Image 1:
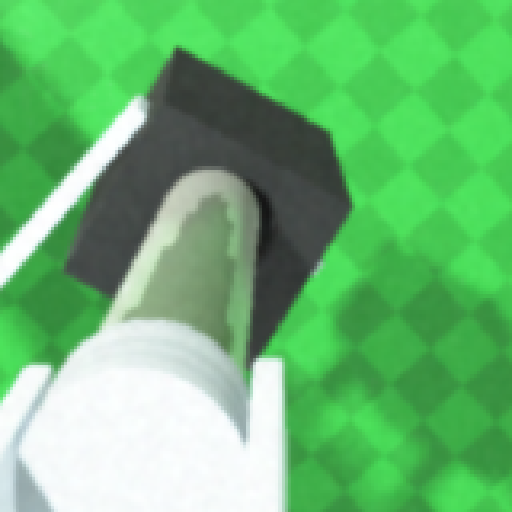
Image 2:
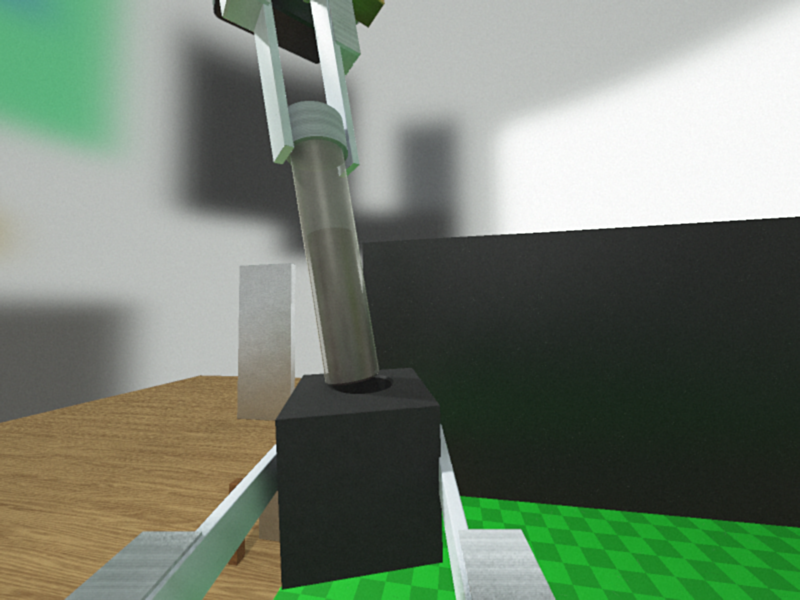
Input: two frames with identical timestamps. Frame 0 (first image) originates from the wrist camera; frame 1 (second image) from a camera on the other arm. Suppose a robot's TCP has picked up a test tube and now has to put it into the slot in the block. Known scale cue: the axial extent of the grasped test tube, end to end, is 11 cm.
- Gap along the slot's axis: 1.8 mm
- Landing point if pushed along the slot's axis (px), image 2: (353, 383)
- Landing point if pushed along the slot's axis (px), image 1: (211, 213)
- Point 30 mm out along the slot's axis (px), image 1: (224, 293)
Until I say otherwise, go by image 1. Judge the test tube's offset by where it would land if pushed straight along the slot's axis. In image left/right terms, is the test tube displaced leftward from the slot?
Yes
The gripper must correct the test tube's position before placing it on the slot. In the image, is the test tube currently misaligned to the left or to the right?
To the left
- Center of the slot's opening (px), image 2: (363, 383)
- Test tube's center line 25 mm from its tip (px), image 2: (343, 318)
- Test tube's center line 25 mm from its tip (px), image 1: (201, 250)
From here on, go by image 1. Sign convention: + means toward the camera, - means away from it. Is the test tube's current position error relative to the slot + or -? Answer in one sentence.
The error is +.
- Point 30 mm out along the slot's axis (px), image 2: (361, 309)
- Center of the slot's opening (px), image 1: (225, 226)
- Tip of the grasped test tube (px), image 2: (353, 378)
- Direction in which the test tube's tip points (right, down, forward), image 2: [0.17, 0.98, -0.05]
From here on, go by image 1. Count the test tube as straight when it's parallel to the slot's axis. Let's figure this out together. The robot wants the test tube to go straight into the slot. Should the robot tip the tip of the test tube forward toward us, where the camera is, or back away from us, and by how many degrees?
Forward toward us, 9 degrees.
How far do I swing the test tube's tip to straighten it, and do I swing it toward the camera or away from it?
9°, toward the camera
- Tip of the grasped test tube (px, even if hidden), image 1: (211, 216)
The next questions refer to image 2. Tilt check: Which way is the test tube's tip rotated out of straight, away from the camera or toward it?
The tip is rotated 6° toward the camera.
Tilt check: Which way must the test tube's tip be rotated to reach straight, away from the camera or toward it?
The tip must be rotated 6° away from the camera.
